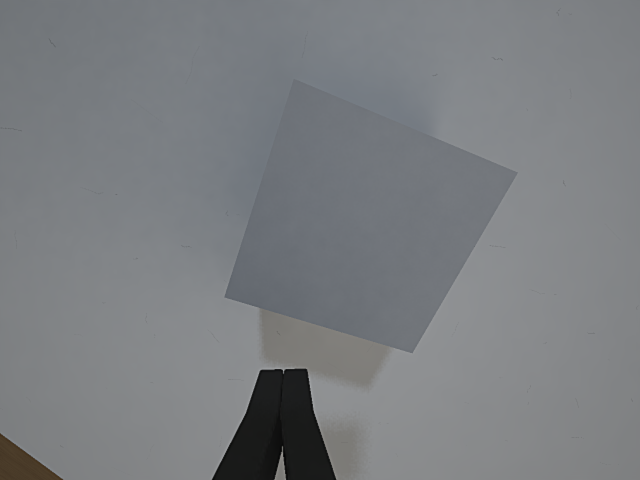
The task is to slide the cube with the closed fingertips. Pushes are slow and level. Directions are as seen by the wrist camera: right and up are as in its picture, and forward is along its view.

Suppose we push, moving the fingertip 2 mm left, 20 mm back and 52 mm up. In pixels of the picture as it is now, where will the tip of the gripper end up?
(272, 257)

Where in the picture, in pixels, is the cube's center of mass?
(349, 207)

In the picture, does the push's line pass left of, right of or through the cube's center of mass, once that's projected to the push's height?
Left of it

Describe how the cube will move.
It slides, and turns clockwise by about 25° (seen from above).

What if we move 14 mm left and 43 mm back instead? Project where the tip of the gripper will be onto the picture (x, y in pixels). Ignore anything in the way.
(209, 468)
